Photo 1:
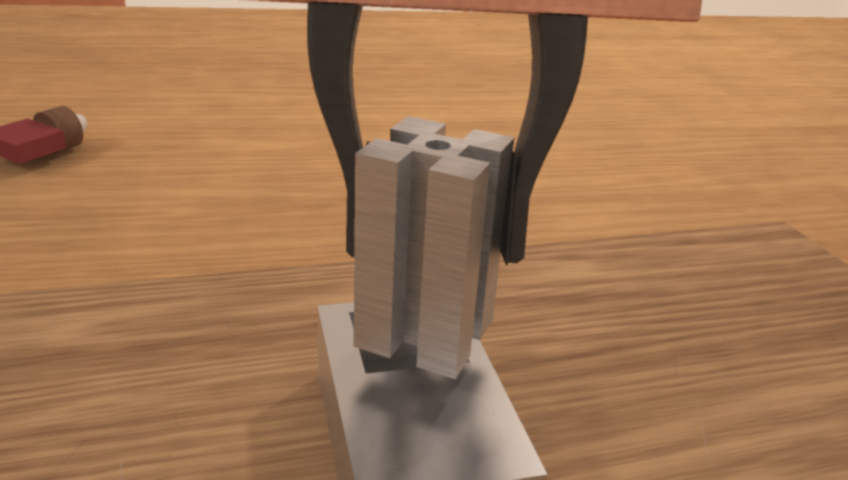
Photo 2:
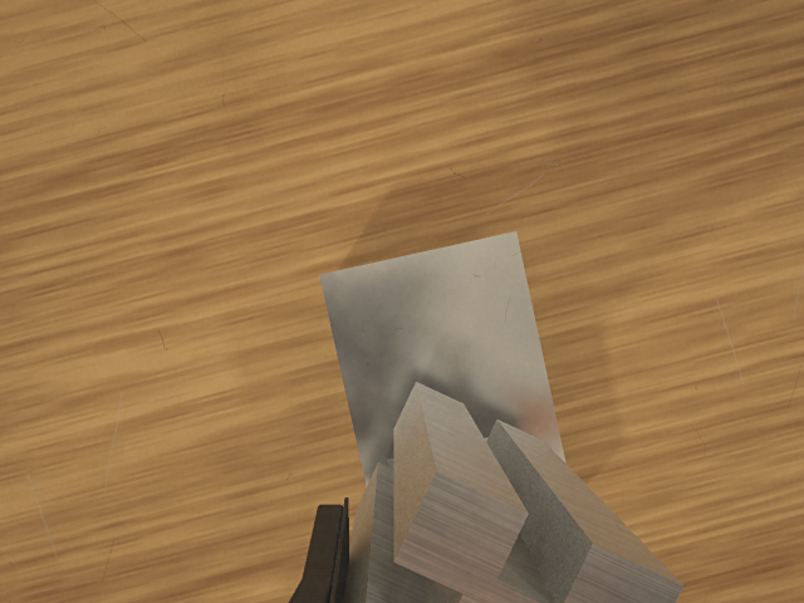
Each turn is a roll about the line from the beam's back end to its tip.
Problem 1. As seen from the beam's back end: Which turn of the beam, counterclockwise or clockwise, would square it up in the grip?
Counterclockwise
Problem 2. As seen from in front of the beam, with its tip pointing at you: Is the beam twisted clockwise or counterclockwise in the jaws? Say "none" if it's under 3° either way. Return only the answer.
Counterclockwise
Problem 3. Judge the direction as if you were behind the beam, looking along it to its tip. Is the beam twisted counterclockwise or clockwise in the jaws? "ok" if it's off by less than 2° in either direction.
Clockwise
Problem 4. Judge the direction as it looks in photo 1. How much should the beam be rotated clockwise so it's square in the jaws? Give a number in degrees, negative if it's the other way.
-24
